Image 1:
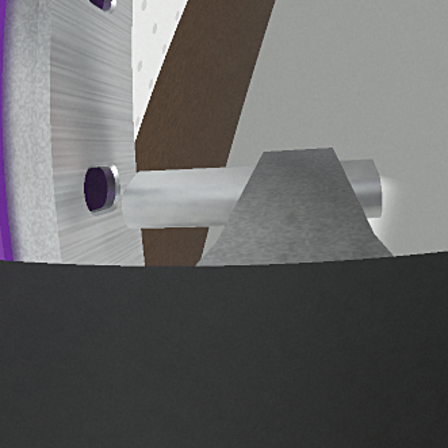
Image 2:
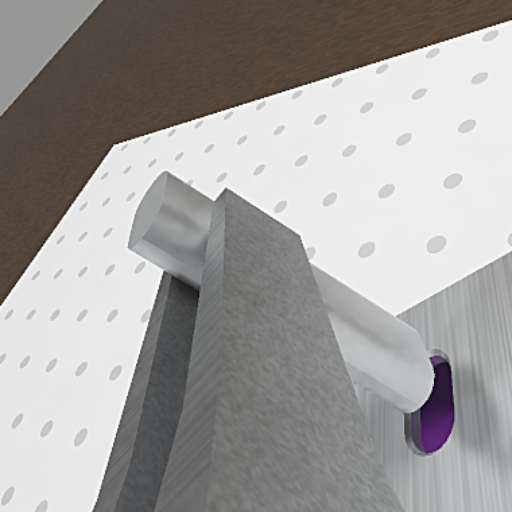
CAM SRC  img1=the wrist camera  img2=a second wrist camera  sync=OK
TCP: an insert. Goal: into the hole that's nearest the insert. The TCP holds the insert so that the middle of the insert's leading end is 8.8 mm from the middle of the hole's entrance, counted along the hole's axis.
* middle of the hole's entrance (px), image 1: (103, 188)
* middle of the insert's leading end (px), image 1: (135, 198)
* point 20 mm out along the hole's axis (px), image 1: (172, 186)
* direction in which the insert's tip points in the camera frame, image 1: [-1.00, 0.06, 0.02]
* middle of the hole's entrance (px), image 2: (427, 399)
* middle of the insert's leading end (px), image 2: (407, 367)
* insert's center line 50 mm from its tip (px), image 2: (207, 244)
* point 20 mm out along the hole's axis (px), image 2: (354, 354)
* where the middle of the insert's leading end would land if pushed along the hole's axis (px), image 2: (438, 387)
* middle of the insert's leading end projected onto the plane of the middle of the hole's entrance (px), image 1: (107, 199)
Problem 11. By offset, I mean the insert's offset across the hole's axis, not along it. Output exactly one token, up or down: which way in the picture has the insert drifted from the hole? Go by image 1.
down
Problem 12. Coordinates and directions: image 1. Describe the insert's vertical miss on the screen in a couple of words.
Too far down
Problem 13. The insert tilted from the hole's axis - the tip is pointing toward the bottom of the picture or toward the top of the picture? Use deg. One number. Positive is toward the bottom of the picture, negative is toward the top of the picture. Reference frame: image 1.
0
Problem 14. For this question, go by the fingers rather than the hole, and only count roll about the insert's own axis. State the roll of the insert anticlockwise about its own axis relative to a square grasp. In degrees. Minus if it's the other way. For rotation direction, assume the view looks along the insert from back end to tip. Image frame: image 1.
+1
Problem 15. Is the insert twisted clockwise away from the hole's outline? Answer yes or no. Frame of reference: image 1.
No
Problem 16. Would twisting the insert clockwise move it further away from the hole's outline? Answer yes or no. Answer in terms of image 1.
No
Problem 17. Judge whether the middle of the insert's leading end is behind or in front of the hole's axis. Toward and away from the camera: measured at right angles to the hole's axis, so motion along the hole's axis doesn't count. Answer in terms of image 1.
behind
